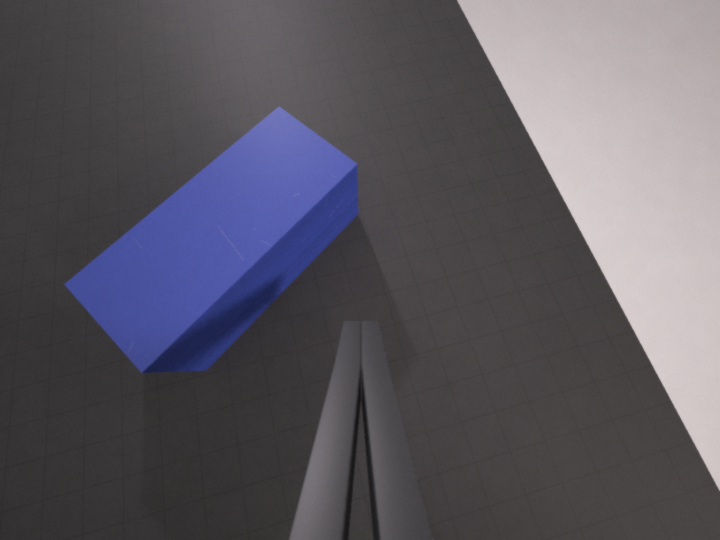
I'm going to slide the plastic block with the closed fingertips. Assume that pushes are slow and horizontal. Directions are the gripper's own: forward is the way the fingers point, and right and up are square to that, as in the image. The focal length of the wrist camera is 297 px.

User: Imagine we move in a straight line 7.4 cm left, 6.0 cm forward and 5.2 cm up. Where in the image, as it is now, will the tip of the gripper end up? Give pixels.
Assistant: [207, 171]

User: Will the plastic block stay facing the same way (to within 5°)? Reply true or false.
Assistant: false
